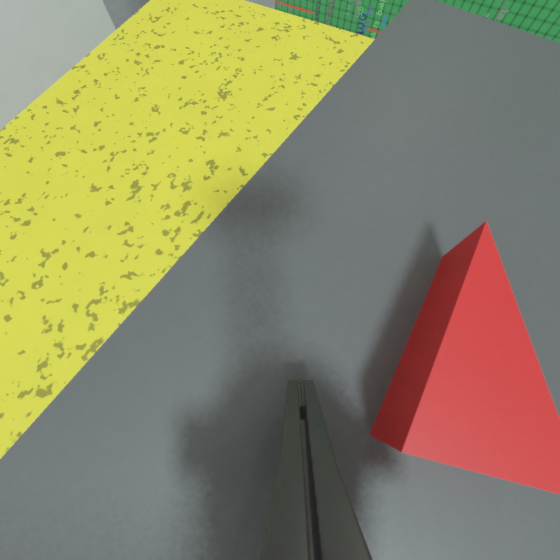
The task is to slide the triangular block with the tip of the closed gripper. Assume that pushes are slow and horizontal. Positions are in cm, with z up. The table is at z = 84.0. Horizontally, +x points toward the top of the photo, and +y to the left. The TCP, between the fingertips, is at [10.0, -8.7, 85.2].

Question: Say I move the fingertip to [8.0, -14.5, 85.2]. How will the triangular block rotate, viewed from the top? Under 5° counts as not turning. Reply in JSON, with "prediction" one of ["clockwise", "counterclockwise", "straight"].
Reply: {"prediction": "counterclockwise"}

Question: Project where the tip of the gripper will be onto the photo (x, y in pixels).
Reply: [420, 430]

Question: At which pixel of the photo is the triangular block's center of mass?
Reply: [460, 374]
